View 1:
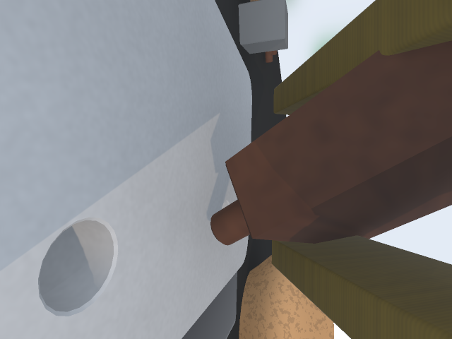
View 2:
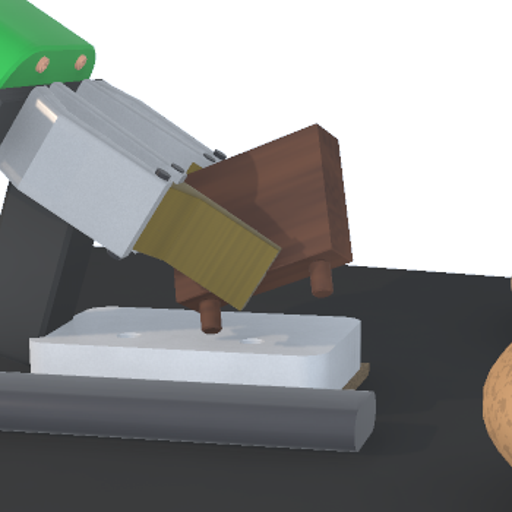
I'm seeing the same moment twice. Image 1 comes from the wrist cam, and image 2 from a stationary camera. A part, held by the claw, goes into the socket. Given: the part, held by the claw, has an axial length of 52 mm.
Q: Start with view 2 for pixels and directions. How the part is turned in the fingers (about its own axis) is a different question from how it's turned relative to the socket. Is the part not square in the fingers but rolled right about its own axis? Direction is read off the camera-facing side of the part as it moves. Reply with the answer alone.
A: no
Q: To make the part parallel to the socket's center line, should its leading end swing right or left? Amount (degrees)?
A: left, 4°
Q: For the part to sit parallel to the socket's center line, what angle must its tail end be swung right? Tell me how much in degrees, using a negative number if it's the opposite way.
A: 4
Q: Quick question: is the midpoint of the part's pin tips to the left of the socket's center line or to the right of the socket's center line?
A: right
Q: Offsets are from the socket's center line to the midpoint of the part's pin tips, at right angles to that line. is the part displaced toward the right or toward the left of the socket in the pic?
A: toward the right
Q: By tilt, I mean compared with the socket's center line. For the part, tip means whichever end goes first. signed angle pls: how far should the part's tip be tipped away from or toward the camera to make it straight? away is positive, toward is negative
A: +34°
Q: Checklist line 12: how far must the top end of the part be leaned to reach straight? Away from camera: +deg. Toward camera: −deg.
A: -34°
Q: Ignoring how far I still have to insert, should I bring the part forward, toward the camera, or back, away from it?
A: I should bring it back.
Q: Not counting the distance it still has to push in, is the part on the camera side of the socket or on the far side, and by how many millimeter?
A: On the camera side, 11.9 mm.
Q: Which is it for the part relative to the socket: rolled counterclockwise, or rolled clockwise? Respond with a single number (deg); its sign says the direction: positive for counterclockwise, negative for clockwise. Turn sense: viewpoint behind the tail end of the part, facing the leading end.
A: -16
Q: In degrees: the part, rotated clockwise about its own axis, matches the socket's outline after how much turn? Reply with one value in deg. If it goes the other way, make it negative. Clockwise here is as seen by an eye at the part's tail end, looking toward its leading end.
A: -16
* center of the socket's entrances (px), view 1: [188, 228]
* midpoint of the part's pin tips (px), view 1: [270, 235]
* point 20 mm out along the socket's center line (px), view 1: [320, 241]
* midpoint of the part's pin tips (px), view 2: [266, 313]
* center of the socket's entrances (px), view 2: [189, 338]
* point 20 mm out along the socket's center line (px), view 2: [188, 274]
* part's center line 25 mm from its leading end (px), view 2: [259, 238]
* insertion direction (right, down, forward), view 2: [0.00, 0.97, 0.24]
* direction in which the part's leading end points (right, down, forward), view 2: [0.11, 0.94, -0.33]
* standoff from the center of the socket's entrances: 10.0 mm
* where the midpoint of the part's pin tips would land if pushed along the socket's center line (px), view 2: [266, 345]
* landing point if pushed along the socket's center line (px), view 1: [232, 232]
